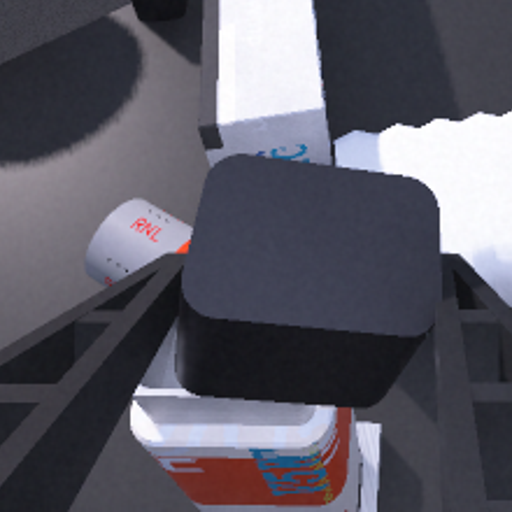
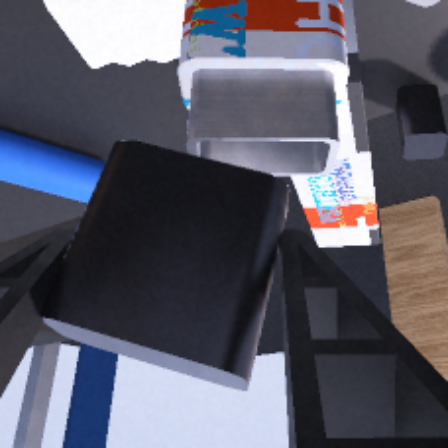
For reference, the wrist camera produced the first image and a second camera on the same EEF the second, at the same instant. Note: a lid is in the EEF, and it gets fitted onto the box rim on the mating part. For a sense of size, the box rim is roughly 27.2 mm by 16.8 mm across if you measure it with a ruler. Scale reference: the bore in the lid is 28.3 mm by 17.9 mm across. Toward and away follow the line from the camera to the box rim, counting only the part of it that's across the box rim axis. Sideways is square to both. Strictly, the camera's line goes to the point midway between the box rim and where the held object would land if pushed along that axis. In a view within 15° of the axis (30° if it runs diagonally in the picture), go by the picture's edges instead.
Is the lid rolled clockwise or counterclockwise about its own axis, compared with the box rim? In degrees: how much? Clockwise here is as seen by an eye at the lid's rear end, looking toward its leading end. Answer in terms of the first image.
Counterclockwise, 0.6 deg
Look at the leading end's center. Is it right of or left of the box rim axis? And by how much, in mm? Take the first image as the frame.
Right, 9.5 mm
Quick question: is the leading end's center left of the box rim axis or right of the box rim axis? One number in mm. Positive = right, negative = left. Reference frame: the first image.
+9.5
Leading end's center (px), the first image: (291, 323)
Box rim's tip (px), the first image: (224, 335)
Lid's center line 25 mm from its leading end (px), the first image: (317, 249)
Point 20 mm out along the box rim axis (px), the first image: (199, 278)
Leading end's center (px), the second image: (203, 179)
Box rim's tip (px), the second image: (262, 158)
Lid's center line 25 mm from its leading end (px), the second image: (152, 334)
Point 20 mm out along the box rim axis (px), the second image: (262, 276)
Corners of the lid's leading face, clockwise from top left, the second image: (109, 133), (291, 178), (286, 220), (130, 180)
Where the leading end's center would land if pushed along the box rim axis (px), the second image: (204, 158)
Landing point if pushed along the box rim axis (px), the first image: (294, 333)
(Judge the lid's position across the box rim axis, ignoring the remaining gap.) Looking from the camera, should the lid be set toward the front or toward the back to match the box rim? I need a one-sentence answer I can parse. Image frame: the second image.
It should be set toward the front.
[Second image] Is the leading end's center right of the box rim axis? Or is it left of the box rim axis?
Left
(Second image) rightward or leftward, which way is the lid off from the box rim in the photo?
leftward
